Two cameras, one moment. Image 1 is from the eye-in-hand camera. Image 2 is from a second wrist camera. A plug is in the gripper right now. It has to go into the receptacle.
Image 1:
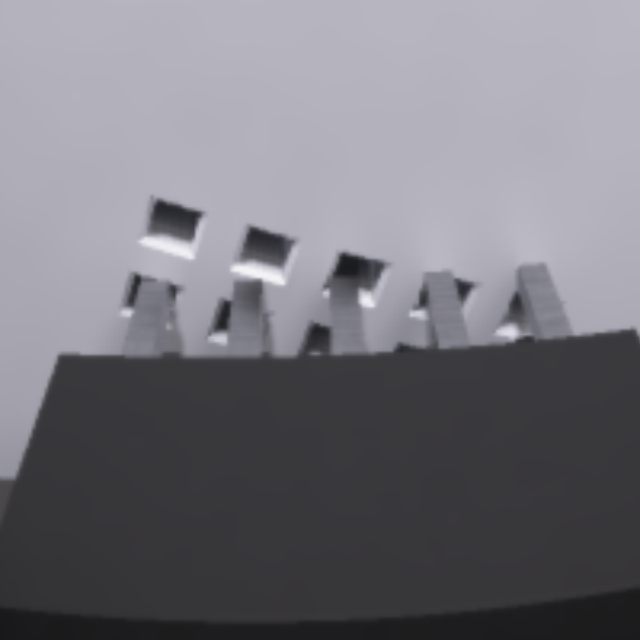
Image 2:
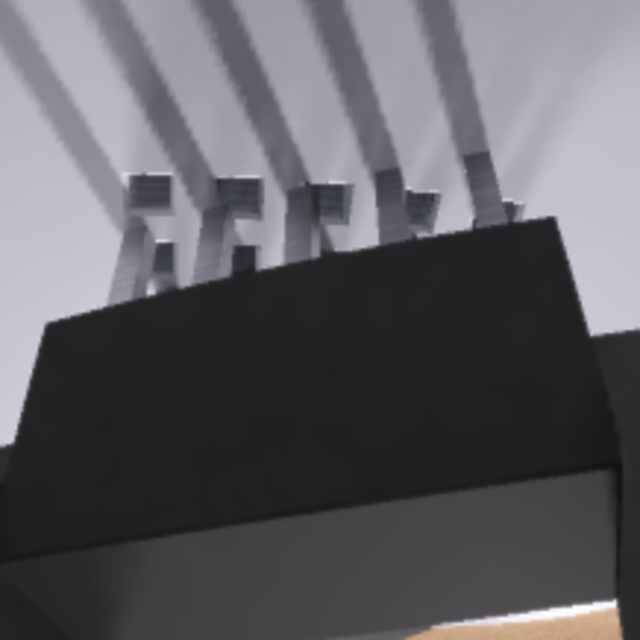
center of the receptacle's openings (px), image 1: (342, 314)
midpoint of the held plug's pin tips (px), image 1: (346, 324)
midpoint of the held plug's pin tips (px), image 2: (314, 230)
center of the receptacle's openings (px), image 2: (320, 236)
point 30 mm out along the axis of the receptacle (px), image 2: (320, 493)
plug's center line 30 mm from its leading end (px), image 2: (313, 488)
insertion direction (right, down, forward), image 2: [-0.01, -0.85, 0.53]
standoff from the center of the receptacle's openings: 0.2 mm
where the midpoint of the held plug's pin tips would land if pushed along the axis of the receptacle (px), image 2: (314, 229)
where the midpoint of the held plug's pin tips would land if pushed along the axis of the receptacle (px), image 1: (346, 323)

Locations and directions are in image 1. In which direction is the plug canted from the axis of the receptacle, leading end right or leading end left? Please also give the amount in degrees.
0°

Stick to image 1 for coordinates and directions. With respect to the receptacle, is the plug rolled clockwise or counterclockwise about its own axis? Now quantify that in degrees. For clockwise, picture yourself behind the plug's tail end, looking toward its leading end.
counterclockwise, 20°

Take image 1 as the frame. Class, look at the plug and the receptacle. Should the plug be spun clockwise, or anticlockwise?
clockwise

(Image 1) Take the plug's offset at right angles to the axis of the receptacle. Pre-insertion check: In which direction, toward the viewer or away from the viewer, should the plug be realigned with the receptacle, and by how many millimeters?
Toward the viewer, 1.0 mm

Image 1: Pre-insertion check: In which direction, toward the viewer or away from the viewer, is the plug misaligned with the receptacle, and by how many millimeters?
Away from the viewer, 1.0 mm

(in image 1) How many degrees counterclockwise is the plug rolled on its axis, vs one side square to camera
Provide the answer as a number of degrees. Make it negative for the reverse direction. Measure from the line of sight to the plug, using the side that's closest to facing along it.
0
